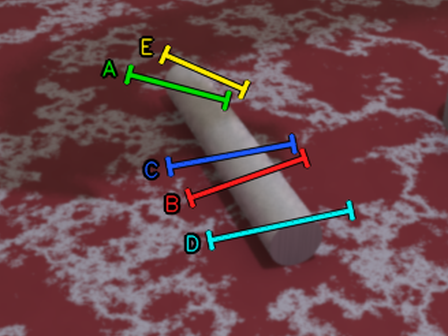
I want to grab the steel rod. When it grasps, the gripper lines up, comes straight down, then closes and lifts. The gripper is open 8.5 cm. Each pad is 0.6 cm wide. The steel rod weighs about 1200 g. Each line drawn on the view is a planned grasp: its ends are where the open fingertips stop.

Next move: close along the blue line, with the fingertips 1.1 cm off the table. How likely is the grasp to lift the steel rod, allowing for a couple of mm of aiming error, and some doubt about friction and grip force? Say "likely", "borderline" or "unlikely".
likely
